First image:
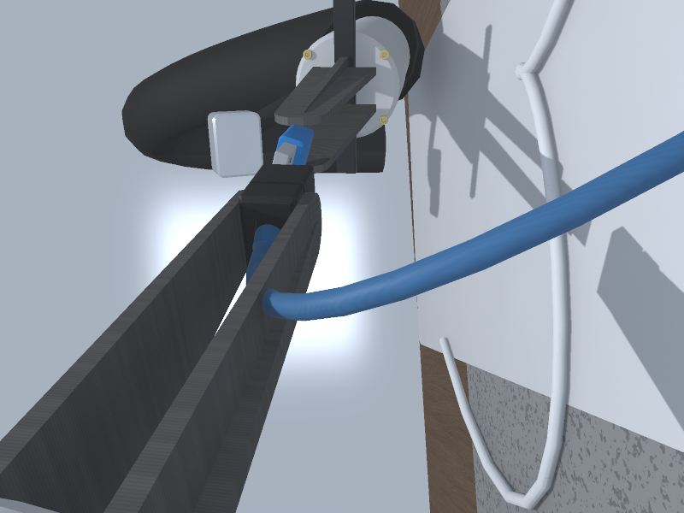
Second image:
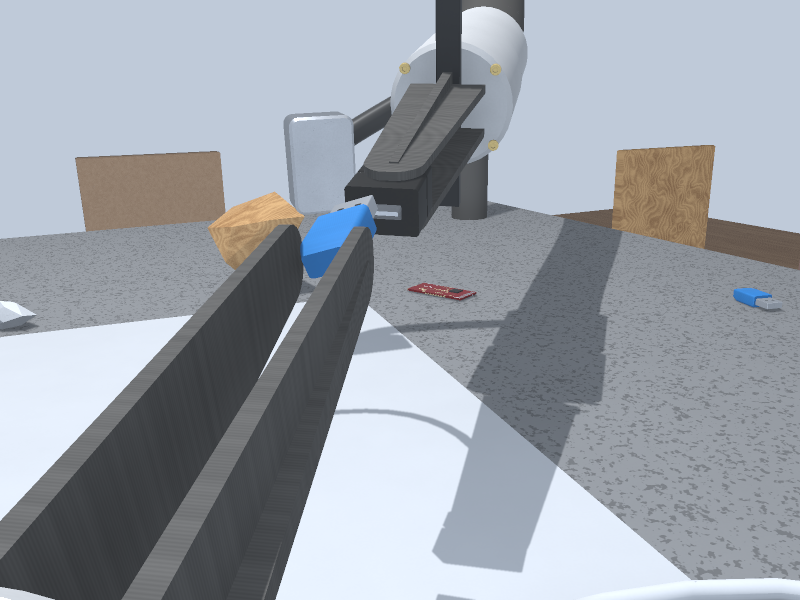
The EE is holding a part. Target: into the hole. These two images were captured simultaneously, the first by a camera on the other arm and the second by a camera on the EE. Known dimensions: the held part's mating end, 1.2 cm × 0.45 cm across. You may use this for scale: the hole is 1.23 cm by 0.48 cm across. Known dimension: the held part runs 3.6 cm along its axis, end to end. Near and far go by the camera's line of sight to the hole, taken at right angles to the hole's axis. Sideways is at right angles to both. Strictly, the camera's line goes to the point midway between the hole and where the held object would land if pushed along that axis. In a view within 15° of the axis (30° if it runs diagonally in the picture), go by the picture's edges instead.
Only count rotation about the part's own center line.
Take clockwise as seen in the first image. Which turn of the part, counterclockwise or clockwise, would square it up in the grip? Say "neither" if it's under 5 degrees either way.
Counterclockwise

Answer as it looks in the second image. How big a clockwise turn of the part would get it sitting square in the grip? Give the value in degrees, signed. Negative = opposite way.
17

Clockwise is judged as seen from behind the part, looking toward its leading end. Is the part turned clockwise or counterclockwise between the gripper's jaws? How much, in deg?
17 degrees counterclockwise
